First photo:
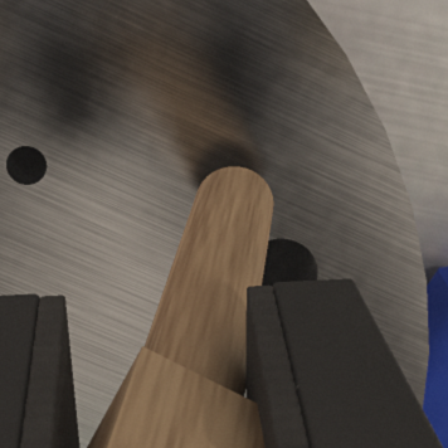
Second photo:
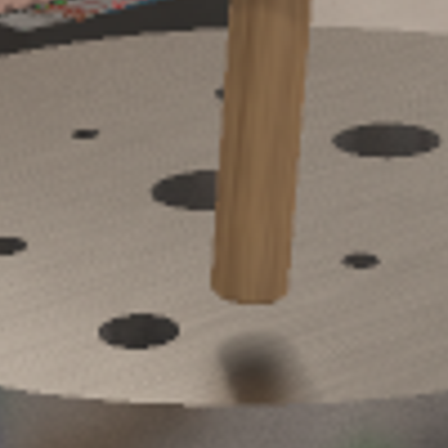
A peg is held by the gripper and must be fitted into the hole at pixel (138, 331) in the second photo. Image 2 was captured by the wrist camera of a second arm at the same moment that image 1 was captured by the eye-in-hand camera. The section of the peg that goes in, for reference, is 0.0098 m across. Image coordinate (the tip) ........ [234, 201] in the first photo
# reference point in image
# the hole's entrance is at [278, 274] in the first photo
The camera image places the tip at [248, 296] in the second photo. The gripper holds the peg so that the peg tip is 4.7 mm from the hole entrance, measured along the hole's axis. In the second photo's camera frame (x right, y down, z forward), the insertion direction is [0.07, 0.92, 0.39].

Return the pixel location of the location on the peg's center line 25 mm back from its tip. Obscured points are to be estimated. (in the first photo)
[215, 281]
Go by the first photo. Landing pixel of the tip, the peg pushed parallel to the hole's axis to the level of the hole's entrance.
[231, 188]
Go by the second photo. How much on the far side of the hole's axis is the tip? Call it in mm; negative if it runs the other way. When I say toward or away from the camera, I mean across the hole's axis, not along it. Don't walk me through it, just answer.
-1
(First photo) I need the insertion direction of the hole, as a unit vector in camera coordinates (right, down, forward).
[0.02, -0.45, 0.89]
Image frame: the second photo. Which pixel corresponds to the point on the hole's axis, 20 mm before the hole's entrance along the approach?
[131, 185]
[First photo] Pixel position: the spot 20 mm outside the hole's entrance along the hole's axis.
[298, 344]
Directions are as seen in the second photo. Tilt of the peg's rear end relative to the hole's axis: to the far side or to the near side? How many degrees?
8.0° to the far side
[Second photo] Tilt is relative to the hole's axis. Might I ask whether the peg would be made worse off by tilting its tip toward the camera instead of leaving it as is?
Yes
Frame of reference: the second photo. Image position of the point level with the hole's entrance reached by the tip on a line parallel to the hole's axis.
[249, 329]
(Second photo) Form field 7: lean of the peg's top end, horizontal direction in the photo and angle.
Right, 5.4°
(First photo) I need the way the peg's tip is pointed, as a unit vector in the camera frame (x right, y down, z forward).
[0.18, -0.44, 0.88]
